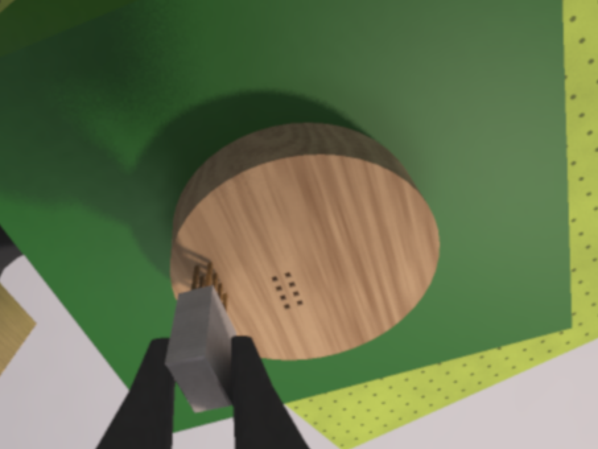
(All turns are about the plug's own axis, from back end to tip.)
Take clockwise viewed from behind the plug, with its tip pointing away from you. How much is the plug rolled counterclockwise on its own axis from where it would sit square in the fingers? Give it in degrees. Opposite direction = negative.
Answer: 20
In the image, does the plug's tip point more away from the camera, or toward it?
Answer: away
